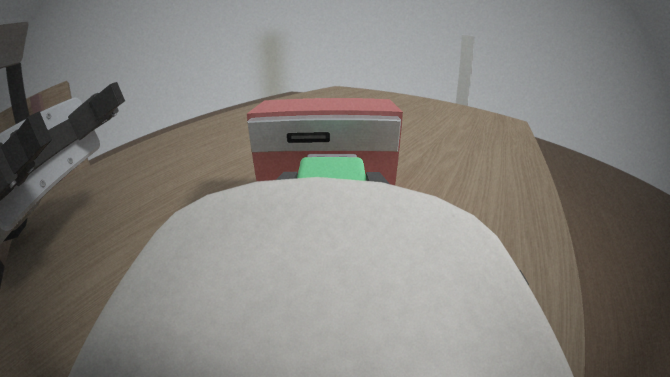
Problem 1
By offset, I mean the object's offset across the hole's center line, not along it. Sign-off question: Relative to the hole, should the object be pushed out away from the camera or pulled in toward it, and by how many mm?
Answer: In toward the camera, 1.8 mm

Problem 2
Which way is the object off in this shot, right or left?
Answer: It's off to the right.

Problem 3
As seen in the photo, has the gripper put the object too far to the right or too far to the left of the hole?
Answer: It has put it too far to the right.

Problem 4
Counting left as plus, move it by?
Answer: 14.1 mm

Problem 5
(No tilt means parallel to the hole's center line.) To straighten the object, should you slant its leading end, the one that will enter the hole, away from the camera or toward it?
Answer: away
